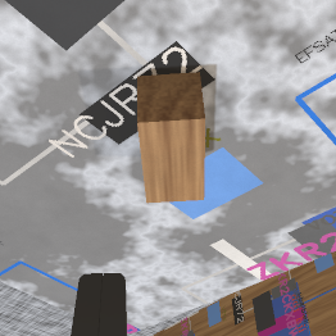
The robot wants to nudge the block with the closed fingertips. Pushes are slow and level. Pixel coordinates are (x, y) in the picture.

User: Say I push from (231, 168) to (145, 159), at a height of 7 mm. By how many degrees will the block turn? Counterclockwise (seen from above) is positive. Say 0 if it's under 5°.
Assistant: -52
